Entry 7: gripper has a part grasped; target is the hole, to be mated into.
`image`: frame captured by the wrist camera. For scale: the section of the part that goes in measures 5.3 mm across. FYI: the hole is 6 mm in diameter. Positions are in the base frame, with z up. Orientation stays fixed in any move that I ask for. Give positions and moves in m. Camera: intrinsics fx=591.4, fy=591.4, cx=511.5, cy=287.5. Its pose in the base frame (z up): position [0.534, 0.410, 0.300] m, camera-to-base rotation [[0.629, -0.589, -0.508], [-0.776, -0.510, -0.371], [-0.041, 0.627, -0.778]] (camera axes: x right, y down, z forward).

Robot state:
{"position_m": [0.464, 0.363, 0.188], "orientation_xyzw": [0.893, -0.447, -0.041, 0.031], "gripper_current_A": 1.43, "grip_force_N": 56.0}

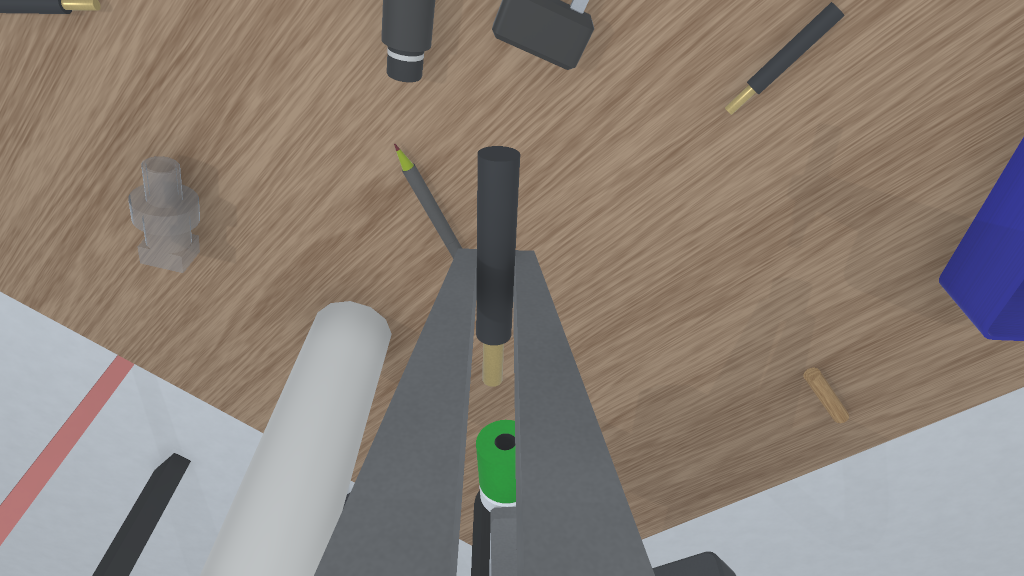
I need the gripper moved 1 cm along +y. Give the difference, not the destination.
[0.000, 0.010, 0.000]
